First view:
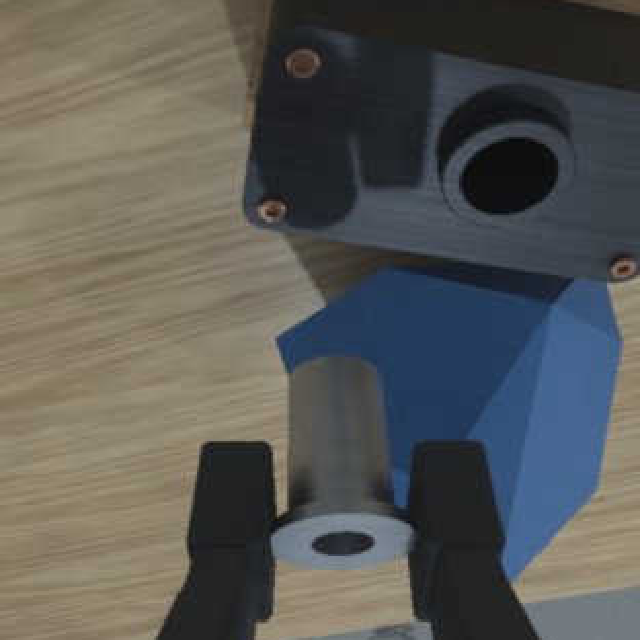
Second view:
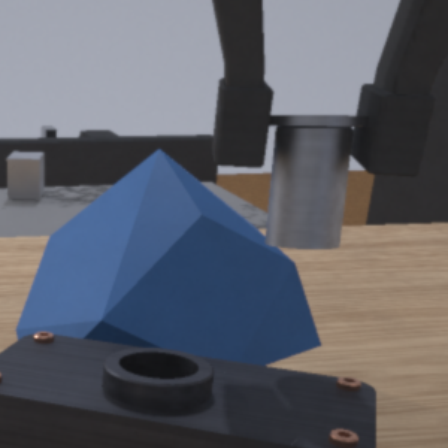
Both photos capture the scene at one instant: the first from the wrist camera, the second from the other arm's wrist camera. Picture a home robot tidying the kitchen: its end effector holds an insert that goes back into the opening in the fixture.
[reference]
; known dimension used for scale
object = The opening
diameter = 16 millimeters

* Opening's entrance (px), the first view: [508, 178]
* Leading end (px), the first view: [334, 381]
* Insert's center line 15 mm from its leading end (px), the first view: [339, 467]
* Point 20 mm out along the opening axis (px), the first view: [537, 264]
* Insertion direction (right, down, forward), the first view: [-0.01, -0.68, 0.74]
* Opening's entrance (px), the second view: [158, 364]
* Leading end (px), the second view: [301, 244]
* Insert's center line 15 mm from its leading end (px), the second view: [309, 173]
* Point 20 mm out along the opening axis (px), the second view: [167, 266]
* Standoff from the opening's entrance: 20.9 mm
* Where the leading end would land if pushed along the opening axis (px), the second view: [288, 336]
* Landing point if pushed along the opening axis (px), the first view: [333, 290]
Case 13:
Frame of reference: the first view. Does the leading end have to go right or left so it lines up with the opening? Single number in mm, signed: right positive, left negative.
+33.1
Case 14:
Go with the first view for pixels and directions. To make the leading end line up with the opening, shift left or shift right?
Right
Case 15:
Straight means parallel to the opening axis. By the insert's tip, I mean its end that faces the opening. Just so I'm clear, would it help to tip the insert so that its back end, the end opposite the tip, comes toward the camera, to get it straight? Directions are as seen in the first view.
Yes
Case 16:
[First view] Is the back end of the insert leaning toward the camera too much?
No
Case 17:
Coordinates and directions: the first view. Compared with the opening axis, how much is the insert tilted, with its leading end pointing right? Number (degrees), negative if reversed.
-1
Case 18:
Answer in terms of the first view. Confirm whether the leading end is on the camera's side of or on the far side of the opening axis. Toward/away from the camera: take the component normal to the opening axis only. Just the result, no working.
Far side
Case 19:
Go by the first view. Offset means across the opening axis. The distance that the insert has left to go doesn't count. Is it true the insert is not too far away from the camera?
No
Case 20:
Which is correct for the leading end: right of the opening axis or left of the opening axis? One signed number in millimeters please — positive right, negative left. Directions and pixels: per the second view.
+26.1
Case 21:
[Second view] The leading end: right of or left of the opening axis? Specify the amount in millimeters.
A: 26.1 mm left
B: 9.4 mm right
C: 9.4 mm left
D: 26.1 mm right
D
